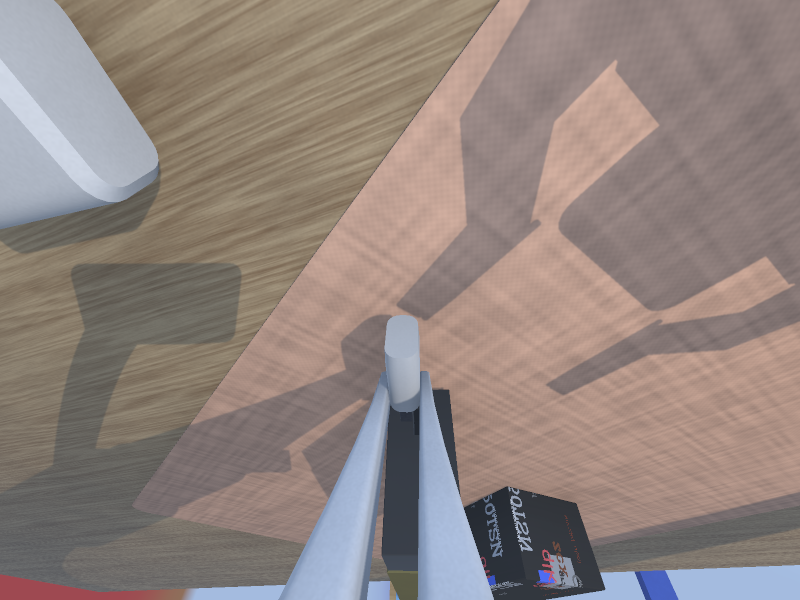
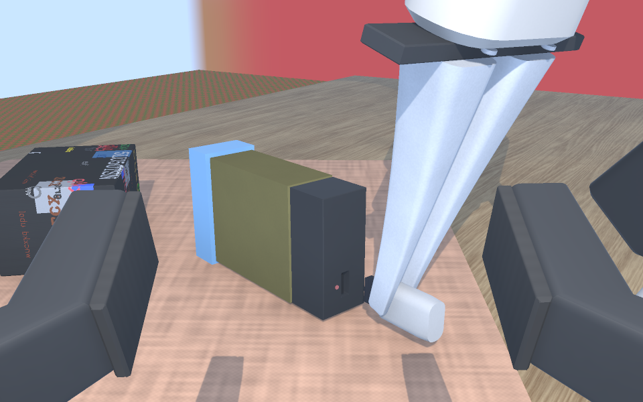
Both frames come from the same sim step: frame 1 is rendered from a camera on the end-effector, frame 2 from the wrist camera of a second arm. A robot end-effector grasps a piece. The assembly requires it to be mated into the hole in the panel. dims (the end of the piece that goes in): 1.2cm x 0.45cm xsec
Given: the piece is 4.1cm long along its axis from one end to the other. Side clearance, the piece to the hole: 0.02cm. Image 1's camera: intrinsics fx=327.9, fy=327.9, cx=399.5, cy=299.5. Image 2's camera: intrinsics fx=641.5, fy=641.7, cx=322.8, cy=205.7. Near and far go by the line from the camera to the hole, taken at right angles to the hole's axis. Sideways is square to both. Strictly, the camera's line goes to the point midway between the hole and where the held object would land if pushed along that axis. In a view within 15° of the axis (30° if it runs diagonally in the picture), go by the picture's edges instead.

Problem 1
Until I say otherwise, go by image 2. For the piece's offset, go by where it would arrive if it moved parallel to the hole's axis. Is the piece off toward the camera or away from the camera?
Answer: away from the camera
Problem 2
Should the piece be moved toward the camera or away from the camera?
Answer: toward the camera
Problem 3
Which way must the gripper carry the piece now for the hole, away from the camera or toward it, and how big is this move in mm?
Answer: Toward the camera, 4 mm.
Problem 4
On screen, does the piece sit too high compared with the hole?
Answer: Yes
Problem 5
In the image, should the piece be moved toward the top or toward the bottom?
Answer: Bottom
